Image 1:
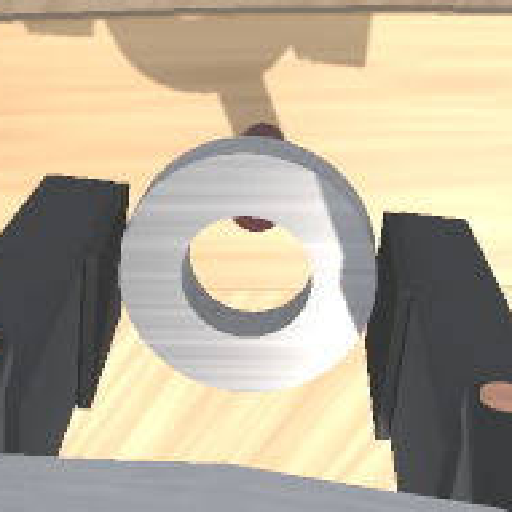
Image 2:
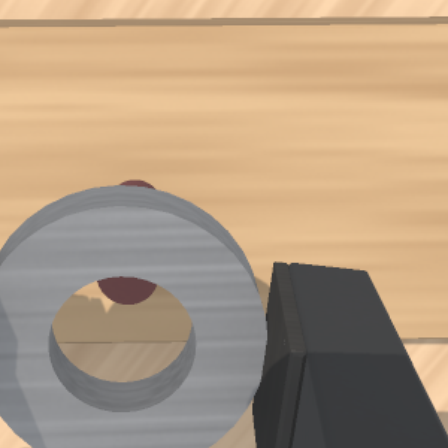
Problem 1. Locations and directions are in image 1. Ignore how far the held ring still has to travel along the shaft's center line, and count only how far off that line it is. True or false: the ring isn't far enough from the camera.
False

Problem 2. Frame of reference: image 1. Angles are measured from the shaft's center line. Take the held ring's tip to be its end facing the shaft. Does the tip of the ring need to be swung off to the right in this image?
No.
